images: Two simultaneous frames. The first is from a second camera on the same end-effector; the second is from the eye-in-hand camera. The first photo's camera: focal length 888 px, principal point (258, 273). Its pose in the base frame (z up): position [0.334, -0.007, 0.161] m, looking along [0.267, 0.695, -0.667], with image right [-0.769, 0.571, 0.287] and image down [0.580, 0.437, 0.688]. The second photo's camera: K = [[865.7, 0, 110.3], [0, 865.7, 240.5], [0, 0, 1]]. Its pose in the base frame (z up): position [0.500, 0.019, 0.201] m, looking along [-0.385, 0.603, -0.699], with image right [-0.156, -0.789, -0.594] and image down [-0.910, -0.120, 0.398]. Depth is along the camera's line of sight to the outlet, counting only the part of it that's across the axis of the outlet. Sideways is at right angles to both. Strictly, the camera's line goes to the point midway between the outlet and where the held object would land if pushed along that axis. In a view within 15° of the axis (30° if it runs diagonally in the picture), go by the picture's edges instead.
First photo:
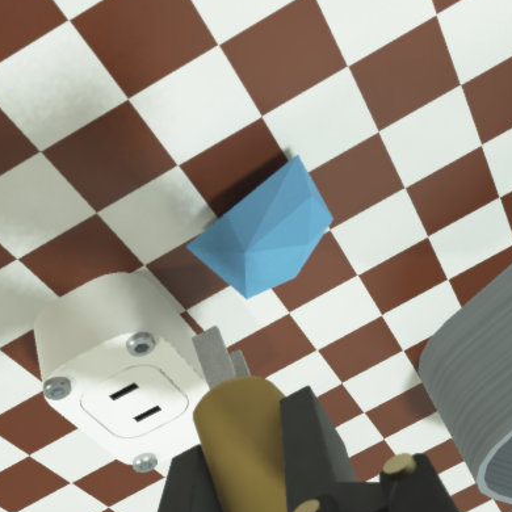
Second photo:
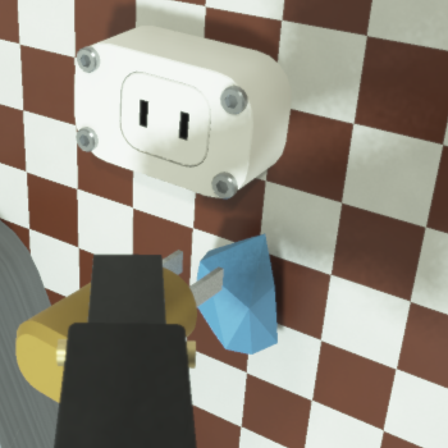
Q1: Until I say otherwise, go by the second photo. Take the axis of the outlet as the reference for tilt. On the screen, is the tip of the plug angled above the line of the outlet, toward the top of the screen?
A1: No
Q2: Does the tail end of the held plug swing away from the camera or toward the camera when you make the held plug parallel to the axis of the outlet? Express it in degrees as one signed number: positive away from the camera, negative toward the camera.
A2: -3.4
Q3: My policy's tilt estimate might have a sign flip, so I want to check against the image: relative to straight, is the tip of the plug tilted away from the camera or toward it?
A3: The tip is tilted toward the camera.
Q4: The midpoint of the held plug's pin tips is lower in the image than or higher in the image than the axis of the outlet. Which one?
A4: lower
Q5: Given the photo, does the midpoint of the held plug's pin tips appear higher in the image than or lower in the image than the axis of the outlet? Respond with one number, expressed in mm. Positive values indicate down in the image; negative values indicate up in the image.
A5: 37.7
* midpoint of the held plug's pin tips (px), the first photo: (216, 344)
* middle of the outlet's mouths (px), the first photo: (136, 403)
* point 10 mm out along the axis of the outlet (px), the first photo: (143, 434)
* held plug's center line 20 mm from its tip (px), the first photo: (244, 417)
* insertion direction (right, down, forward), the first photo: [-0.29, -0.69, 0.67]
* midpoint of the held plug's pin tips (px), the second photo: (200, 268)
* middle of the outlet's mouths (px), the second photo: (163, 119)
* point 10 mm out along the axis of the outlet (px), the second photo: (141, 131)
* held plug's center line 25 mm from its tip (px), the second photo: (138, 309)
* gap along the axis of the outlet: 13.6 mm
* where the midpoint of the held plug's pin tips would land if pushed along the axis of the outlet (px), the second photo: (227, 247)
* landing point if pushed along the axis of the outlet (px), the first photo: (202, 301)
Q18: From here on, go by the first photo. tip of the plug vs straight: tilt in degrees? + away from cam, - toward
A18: -4.5°
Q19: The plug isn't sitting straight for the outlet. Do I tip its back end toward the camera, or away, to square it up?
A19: Toward
